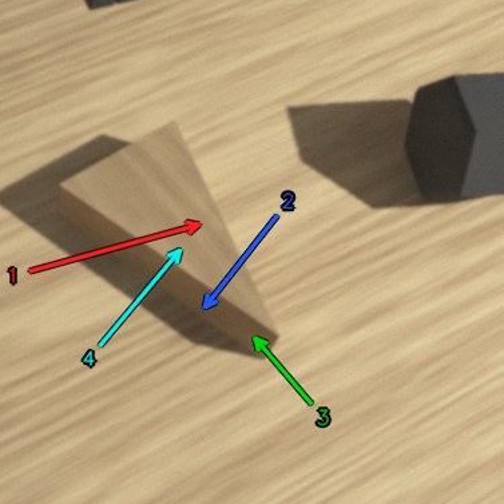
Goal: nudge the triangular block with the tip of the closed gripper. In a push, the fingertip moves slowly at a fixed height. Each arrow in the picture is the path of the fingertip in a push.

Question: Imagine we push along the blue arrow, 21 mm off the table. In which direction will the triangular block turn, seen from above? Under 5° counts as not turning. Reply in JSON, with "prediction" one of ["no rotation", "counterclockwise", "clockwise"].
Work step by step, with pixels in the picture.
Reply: The push goes from [276, 216] to [205, 306].
In the picture, it goes mostly down.
The center of mass is at [164, 223]. Projected to the push's height, it's at [166, 215].
The push's line passes right of the center of mass.
Pushing down, right of the center of mass, turns it clockwise.
Answer: {"prediction": "clockwise"}
